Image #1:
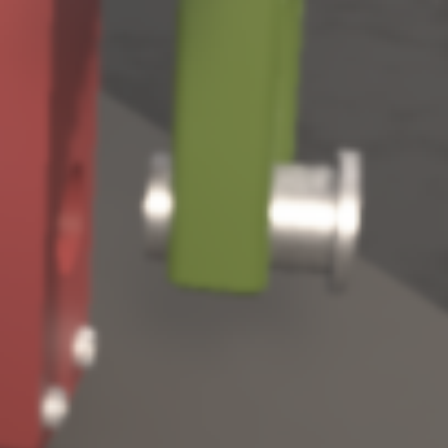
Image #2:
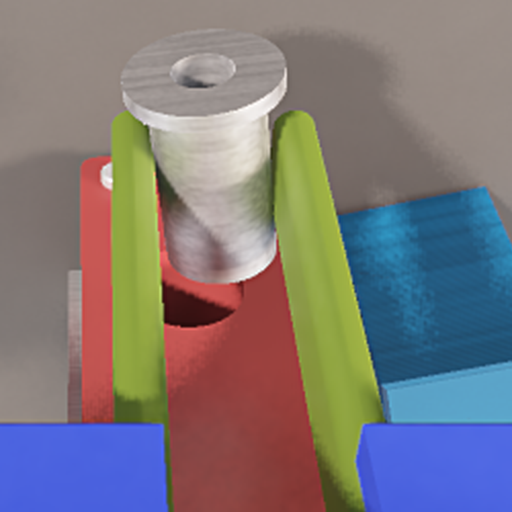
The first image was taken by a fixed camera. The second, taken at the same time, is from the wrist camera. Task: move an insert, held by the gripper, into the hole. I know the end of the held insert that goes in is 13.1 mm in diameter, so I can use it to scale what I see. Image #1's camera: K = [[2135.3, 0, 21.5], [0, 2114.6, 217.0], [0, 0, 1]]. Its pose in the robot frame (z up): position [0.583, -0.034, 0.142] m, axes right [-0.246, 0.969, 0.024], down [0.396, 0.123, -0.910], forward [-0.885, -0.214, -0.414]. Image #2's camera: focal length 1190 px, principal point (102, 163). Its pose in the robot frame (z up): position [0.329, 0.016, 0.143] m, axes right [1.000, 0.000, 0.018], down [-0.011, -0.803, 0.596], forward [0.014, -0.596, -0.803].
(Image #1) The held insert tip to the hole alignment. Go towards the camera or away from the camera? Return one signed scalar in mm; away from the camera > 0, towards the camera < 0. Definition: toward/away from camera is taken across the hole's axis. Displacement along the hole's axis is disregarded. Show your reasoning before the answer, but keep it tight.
Image #1: tip at (149, 206), hole at (71, 218)
Image #2: tip at (221, 247), hole at (185, 286)
Let g be the gap along the axis, d the offset away from image #1's camera, and s the offset downward in image #1
s ≈ -2.7 mm
In image #1 it looks 9.3 mm out along the axis: 0.98 g + 0.19 d = 9.3
In image #2 it looks 3.9 mm across the axis (right is positive): -0.95 d + 0.31 s = 3.9
Solving: g = 10.5 mm, d = -5.0 mm
Answer: 5.0

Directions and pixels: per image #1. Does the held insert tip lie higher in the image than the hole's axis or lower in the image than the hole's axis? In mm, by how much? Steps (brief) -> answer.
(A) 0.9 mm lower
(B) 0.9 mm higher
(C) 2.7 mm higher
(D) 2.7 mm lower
Tip at (149, 206), hole at (71, 218)
Gap along the axis ≈ 10.5 mm
Pushed straight in, it lands at (66, 196)
Its miss has a component of 21.4 px up in the image
Scale that way ≈ 7.88 px/mm
Offset = 21.4 / 7.88 = 2.7 mm
Answer: C

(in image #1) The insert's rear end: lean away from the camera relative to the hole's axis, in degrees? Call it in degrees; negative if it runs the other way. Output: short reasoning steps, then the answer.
If it were straight, the insert would be seen about 81° from end-on
It's seen about 89° from end-on
Its rear end leans 89 - 81 = 8° away from the camera, so its tip points towards the camera
Answer: 8

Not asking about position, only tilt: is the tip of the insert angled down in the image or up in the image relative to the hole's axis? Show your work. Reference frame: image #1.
Tip at (149, 206)
20 mm back along its center line: (311, 220)
If it were straight, that would be at (310, 226)
The difference has a component of 6.5 px up in the image
At about 8.11 px/mm, that's 6.5 / 8.11 = 0.8 mm
Its rear end leans asin(0.8 / 20) = 2° that way, so its tip points down in the image
Answer: Down
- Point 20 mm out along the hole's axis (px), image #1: (227, 238)
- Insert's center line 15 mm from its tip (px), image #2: (210, 144)
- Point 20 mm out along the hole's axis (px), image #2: (192, 160)
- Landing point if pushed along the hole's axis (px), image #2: (216, 311)
